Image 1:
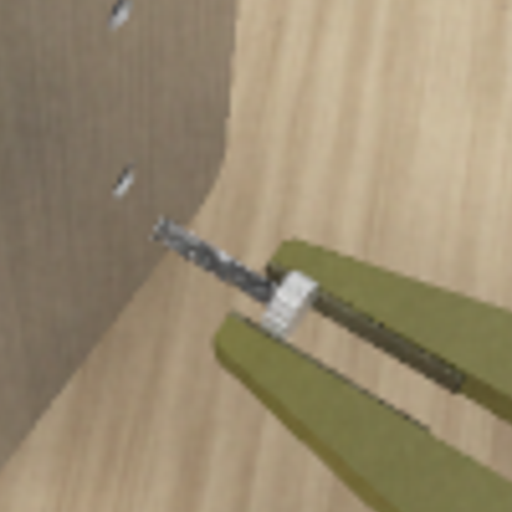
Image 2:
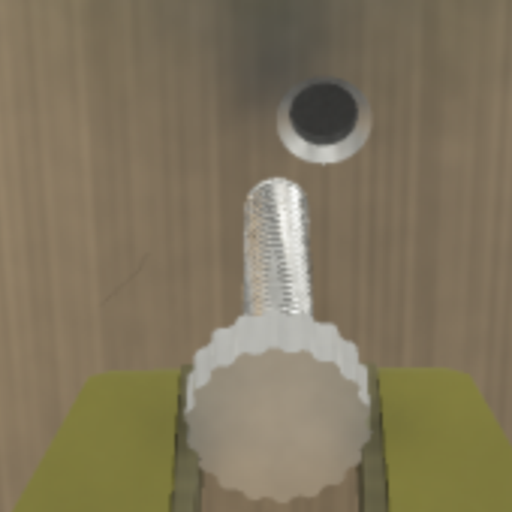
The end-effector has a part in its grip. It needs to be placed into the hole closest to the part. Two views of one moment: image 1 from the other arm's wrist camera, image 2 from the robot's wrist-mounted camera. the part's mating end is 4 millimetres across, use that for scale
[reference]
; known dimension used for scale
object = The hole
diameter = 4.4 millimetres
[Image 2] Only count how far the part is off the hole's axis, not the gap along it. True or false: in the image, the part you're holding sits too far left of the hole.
True
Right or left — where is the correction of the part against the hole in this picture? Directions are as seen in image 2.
Right
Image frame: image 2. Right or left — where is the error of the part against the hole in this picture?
Left
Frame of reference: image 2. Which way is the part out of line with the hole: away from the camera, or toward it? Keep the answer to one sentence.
It is out of line away from the camera.
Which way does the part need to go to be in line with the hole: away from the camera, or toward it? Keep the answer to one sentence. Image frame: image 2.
It needs to go toward the camera.
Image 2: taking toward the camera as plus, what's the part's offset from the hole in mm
-2 mm
